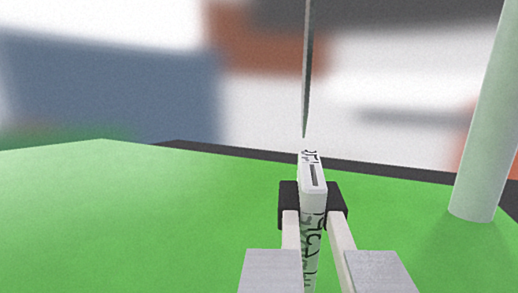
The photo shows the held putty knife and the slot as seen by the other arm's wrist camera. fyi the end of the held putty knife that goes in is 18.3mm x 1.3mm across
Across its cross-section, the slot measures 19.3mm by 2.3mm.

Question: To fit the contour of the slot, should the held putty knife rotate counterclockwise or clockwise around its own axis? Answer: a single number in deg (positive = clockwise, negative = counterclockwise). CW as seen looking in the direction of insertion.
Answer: -1
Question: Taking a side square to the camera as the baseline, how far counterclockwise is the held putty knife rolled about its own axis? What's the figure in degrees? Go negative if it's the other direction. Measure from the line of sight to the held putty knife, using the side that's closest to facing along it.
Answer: 3
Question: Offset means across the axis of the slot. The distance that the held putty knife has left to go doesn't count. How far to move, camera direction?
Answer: 22 mm away from the camera.
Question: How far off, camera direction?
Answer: 22 mm too close to the camera.
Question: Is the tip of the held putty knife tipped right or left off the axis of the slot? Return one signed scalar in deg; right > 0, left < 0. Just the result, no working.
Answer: 0
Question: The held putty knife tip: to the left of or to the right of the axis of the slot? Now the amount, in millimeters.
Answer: 5 mm left
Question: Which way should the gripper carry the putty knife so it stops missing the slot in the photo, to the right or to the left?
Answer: It should carry it to the right.
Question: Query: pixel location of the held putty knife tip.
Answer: [302, 130]
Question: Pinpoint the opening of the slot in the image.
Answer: [313, 174]
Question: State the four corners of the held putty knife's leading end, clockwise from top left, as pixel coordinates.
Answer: [301, 123], [302, 123], [304, 138], [302, 138]
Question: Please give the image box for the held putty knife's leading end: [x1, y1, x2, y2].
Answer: [301, 123, 304, 138]
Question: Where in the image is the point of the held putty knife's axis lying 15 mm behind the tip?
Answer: [305, 77]
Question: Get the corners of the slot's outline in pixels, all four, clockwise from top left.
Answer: [309, 164], [314, 164], [318, 186], [312, 186]
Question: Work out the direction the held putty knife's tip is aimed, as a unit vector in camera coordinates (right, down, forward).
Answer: [-0.03, 0.85, 0.53]
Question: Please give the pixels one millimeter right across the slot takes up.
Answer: 2.3
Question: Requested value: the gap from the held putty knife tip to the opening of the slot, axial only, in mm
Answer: 27
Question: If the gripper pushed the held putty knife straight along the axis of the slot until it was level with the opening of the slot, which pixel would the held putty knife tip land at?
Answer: [298, 203]
